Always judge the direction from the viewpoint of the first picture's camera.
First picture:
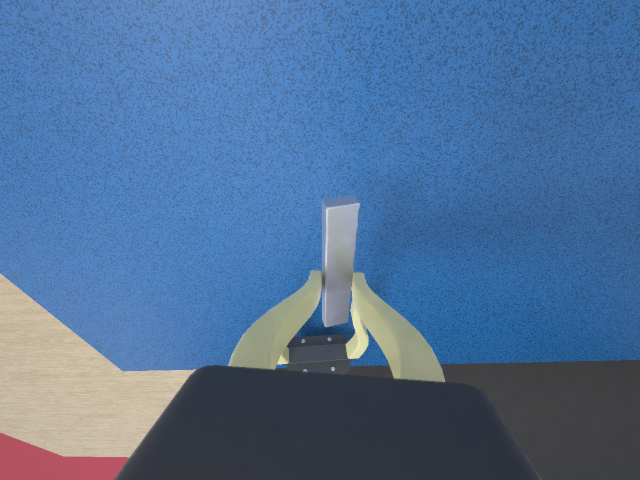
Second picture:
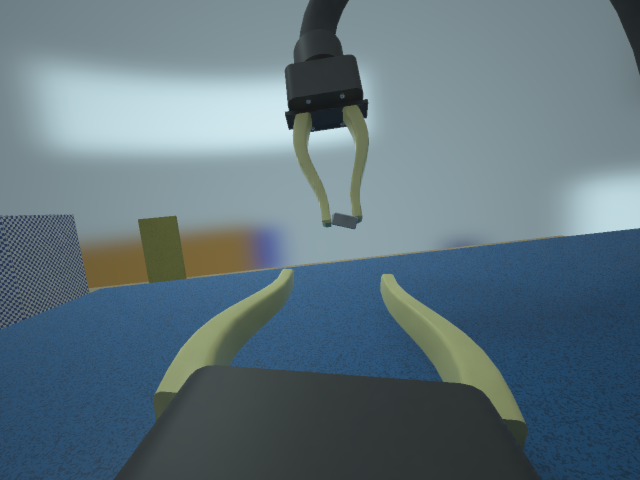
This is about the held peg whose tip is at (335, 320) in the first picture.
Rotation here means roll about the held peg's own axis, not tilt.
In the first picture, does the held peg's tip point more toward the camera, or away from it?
Away
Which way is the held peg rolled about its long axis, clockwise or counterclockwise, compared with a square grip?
Counterclockwise
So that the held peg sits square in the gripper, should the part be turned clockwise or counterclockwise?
Clockwise
